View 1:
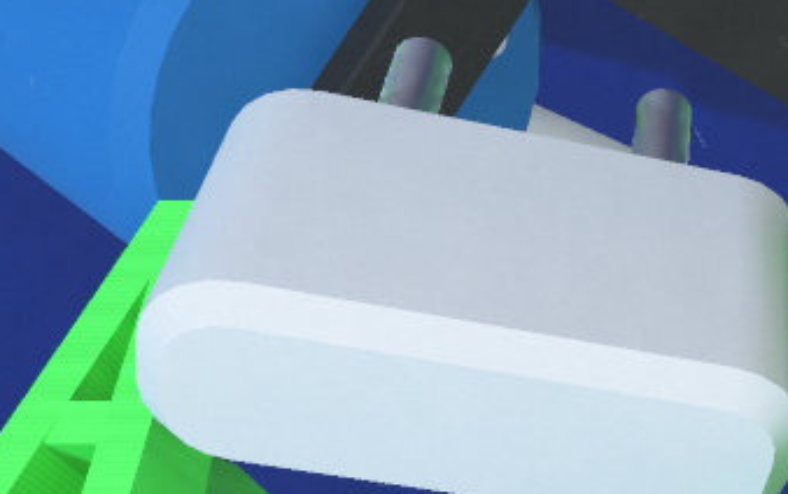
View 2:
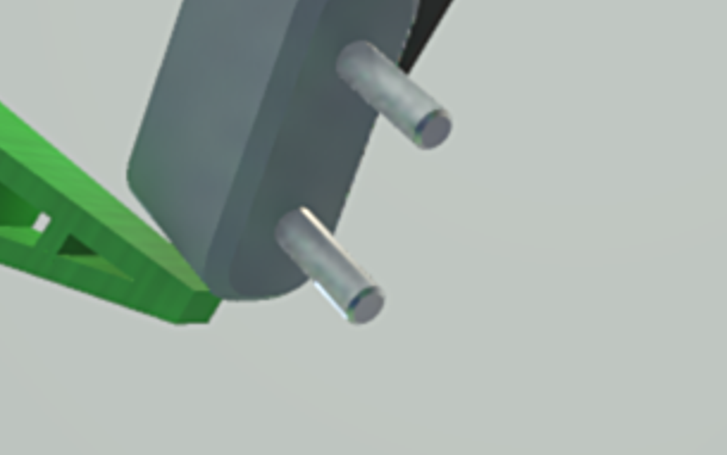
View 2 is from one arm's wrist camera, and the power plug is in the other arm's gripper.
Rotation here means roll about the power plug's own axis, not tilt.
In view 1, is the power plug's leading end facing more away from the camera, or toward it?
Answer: Away
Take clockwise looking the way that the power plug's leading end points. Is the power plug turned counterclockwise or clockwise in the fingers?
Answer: Clockwise
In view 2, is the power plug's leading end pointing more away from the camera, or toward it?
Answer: Toward
